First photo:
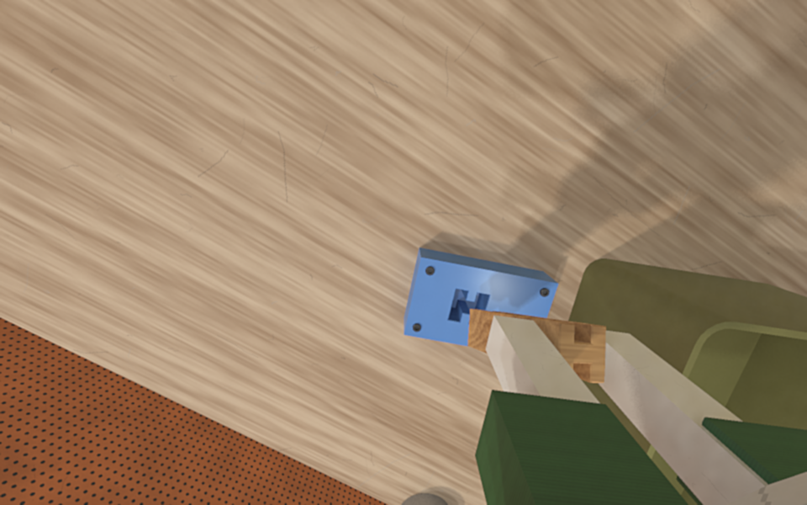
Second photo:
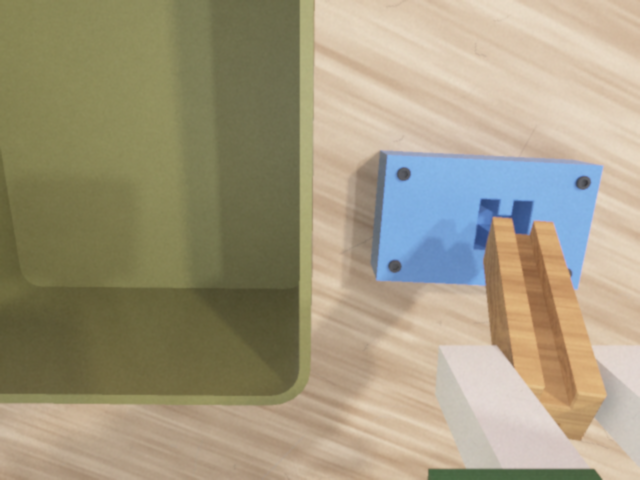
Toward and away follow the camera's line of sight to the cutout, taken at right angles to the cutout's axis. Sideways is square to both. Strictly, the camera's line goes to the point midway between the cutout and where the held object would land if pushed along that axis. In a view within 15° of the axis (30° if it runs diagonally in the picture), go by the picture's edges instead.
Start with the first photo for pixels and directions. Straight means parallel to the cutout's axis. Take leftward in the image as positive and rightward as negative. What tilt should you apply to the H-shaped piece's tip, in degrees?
-22°

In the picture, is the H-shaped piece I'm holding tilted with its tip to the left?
Yes

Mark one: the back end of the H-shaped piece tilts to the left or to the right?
right

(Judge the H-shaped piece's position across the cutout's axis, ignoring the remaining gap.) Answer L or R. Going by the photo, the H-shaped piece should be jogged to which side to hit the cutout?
L

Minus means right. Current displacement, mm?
-3 mm

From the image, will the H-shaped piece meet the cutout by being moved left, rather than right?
Yes

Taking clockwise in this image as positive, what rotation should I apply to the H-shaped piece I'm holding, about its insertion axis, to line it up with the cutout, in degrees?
+3°

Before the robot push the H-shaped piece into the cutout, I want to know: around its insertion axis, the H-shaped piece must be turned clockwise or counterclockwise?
Clockwise

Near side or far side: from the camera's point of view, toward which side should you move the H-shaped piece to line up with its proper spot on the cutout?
Near side

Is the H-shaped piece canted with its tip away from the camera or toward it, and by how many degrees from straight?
Tip away from the camera, 13°

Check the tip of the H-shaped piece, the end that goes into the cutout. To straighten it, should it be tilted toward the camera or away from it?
Toward the camera
